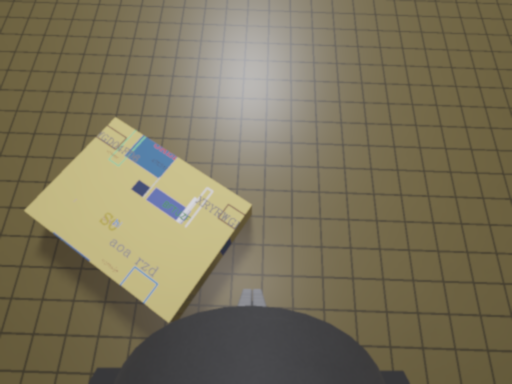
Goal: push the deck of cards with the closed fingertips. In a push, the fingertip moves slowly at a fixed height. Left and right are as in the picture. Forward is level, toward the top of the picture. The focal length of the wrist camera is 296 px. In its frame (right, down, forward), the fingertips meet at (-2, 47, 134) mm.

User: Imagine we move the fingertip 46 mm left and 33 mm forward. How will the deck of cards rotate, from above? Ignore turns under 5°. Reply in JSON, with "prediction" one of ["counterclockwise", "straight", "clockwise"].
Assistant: {"prediction": "straight"}

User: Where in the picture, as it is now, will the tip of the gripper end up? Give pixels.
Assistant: (159, 223)
